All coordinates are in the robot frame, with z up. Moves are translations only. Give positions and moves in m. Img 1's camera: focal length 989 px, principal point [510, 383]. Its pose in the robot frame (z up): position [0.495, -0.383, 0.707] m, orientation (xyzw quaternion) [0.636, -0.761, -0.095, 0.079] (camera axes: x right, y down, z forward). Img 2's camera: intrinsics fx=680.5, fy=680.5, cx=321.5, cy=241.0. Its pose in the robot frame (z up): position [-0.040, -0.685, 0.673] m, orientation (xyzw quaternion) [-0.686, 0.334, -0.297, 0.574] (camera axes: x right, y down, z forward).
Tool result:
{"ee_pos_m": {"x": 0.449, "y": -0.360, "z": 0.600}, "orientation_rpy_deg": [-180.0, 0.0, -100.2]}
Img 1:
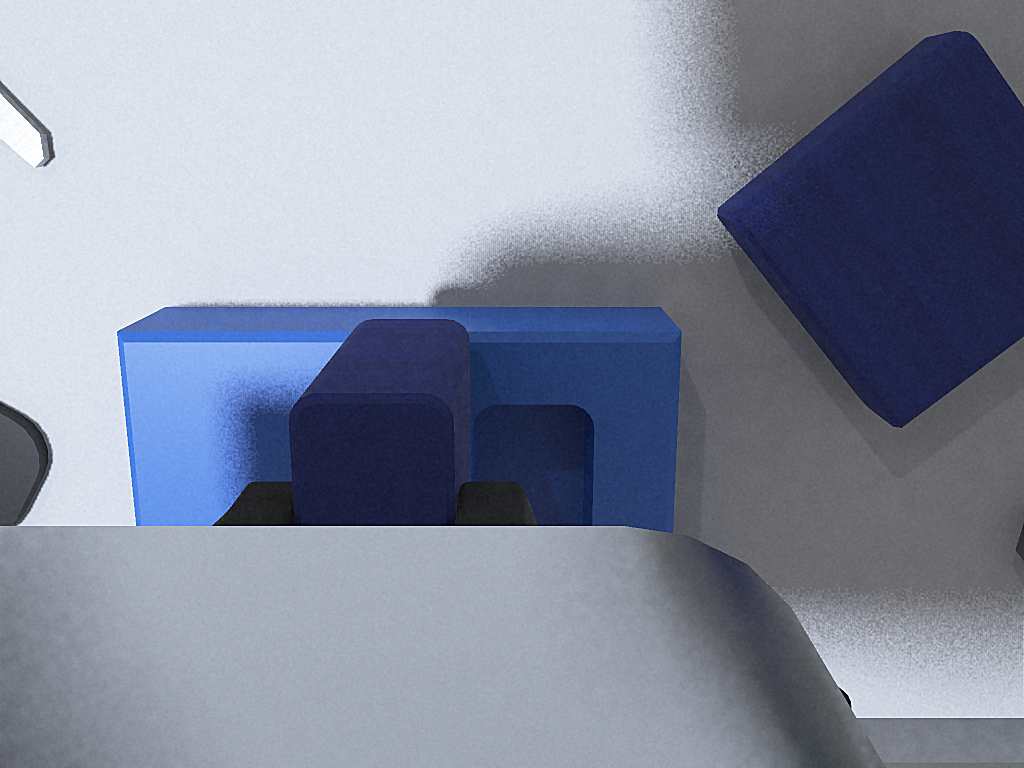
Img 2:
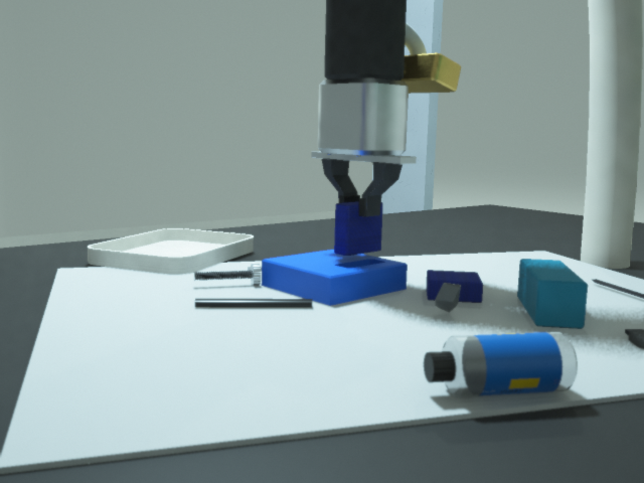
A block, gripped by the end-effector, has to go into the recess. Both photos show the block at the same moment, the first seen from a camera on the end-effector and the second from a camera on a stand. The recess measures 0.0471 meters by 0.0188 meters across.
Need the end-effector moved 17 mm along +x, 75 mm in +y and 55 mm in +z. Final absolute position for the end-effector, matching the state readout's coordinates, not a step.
{"x": 0.466, "y": -0.285, "z": 0.655}
